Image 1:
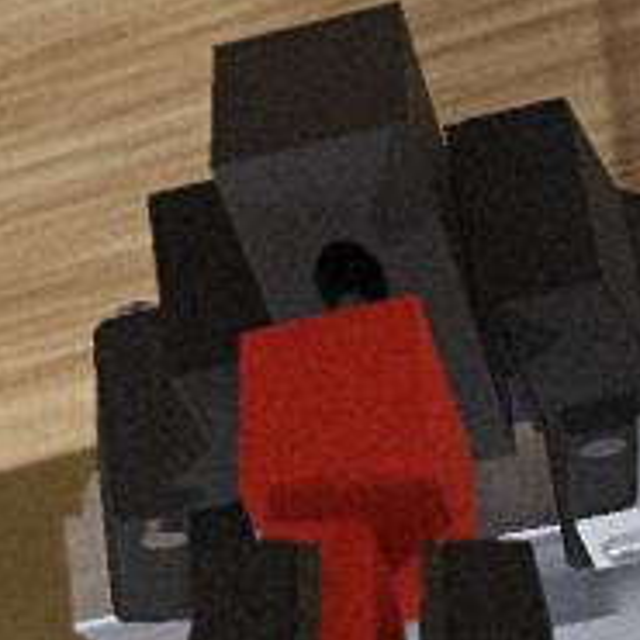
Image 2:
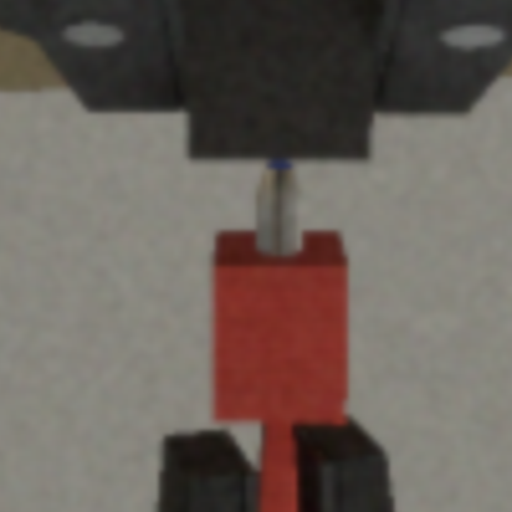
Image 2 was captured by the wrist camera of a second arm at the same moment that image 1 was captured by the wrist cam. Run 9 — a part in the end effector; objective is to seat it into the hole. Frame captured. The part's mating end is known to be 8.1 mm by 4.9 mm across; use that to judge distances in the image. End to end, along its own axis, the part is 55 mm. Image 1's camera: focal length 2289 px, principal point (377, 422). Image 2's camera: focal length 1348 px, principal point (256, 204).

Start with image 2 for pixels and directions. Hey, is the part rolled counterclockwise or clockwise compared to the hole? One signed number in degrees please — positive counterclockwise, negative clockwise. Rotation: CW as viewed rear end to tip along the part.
0

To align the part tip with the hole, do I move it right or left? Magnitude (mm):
Right, 0.2 mm

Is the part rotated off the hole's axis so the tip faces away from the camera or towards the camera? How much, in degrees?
0°

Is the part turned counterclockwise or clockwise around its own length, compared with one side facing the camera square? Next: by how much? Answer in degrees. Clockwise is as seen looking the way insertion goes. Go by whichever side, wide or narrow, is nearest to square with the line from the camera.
Unclear from this view: probably between 15° clockwise and 16° counterclockwise. I'd look again from closer, or from another side.

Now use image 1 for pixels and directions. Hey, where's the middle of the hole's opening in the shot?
(351, 283)

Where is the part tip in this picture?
(355, 317)

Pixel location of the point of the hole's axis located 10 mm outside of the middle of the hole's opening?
(355, 368)

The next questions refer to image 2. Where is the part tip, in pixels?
(279, 165)

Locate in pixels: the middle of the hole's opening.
(281, 125)

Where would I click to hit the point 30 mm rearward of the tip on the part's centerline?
(277, 442)

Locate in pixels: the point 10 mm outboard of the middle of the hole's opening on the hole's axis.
(281, 221)

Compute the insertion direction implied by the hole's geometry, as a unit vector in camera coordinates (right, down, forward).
[0.00, -0.98, -0.19]

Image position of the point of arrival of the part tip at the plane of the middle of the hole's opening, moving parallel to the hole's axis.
(280, 125)

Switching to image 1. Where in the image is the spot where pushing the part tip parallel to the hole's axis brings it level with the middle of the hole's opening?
(353, 282)

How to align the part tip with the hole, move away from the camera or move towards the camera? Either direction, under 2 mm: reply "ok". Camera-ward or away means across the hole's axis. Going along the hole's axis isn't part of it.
ok

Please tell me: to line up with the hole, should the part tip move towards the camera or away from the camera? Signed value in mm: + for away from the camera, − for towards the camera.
0.0
